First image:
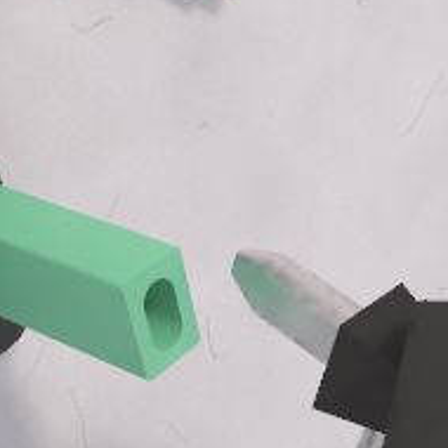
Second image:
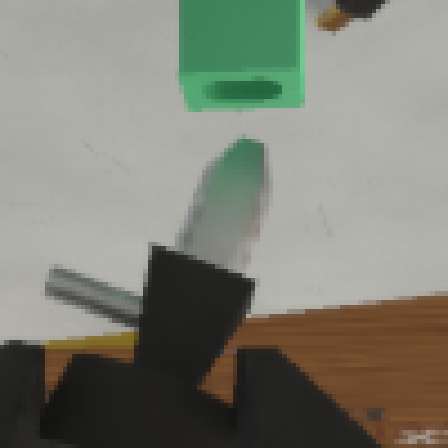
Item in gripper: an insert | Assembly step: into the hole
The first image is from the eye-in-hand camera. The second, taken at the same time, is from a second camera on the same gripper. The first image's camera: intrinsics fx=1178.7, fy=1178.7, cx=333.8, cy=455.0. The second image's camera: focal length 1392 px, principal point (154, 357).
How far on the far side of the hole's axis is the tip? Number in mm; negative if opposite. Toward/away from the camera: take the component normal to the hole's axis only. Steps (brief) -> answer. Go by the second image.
The second image: tip at (253, 143), hole at (242, 90)
The first image: tip at (237, 261), hole at (163, 315)
Let g be the gap along the axis, d the offset away from the second image's camera, and s the offset to the right in the second image
s ≈ 1.2 mm
In the second image it looks 5.7 mm out along the axis: 0.89 g + 0.46 d = 5.7
In the first image it looks -8.2 mm across the axis (down is positive): -0.67 d - 0.74 s = -8.2
Solving: g = 0.8 mm, d = 10.9 mm
=> 10.9
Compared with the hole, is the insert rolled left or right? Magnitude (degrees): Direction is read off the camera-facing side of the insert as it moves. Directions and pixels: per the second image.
9° right
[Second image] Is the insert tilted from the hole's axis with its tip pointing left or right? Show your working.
Tip at (253, 143)
30 mm back along its center line: (157, 395)
If it were straight, that would be at (250, 410)
The difference has a component of 93.9 px left
At about 9.69 px/mm, that's 93.9 / 9.69 = 9.7 mm
Its rear end leans asin(9.7 / 30) = 19° that way, so its tip points right
=> Right
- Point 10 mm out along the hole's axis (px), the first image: (236, 344)
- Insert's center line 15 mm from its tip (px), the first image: (346, 338)
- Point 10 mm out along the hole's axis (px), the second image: (241, 181)
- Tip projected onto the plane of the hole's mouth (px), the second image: (253, 137)
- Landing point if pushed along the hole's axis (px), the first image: (233, 260)
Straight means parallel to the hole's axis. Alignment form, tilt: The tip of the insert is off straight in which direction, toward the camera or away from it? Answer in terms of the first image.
The tip is off straight by 13° toward the camera.
